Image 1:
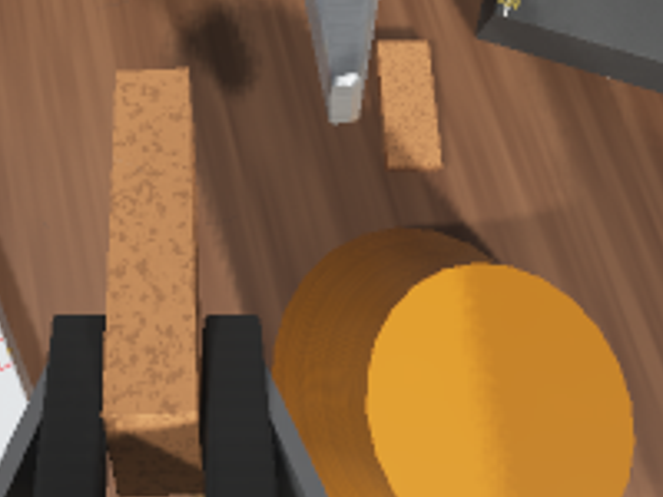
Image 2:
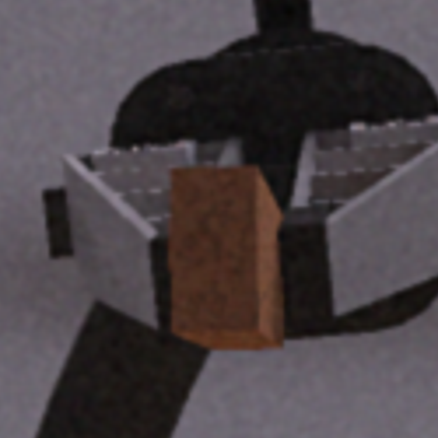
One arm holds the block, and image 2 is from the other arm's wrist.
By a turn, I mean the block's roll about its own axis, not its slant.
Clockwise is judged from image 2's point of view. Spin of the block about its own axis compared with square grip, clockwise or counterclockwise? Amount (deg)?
clockwise, 4.1°
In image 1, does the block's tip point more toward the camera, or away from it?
away
